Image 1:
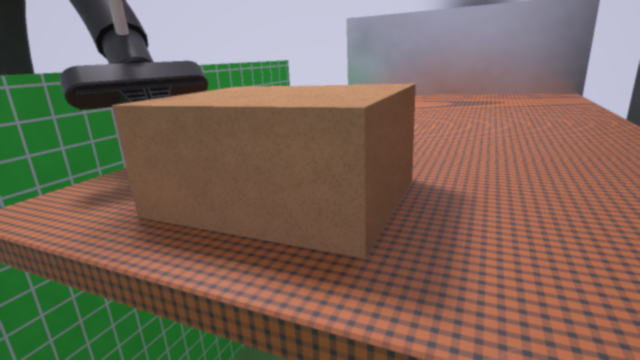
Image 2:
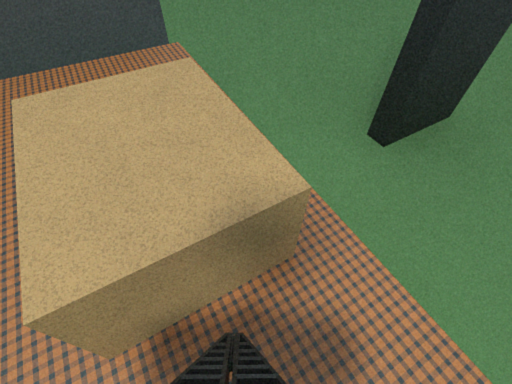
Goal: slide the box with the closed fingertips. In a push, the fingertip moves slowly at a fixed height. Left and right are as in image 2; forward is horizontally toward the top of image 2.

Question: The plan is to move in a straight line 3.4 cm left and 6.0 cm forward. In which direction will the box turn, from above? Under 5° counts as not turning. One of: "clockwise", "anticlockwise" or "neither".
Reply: neither

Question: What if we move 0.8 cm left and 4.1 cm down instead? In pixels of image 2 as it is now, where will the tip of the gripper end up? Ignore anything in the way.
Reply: [224, 350]

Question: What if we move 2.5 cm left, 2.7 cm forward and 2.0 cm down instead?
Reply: [201, 298]

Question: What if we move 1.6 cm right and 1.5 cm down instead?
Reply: [262, 342]

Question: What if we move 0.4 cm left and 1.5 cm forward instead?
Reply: [228, 309]
